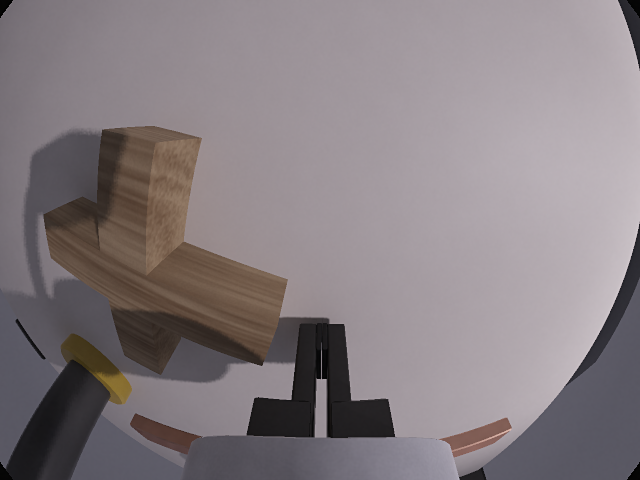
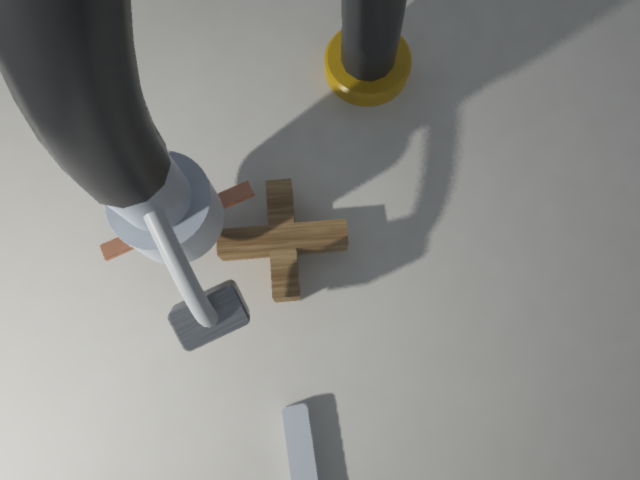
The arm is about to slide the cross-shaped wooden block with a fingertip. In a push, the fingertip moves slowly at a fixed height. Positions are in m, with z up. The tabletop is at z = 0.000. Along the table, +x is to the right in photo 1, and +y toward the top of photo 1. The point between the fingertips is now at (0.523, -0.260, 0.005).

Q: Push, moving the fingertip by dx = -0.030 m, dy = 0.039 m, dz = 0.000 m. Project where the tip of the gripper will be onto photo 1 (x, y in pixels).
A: (244, 268)

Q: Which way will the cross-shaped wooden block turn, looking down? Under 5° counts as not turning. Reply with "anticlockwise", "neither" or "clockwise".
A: anticlockwise

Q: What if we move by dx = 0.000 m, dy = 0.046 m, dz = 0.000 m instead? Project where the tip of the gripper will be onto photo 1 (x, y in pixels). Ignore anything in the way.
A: (322, 251)

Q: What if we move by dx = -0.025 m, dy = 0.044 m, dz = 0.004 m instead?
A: (254, 260)

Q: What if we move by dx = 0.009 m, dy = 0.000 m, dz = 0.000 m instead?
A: (340, 339)
